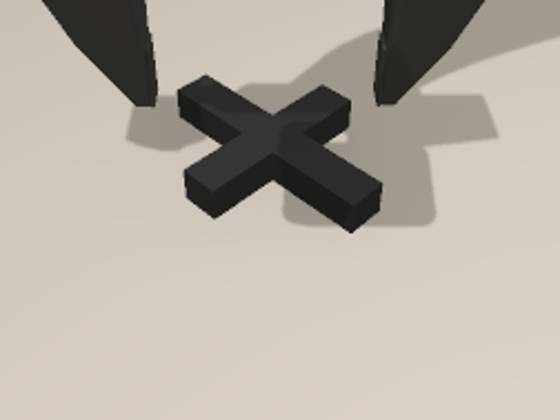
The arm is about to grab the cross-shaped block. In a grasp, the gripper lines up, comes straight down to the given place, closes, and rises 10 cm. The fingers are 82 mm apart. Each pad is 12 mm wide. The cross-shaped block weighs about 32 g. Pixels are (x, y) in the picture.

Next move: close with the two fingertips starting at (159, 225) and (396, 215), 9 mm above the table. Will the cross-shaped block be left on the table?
Yes.
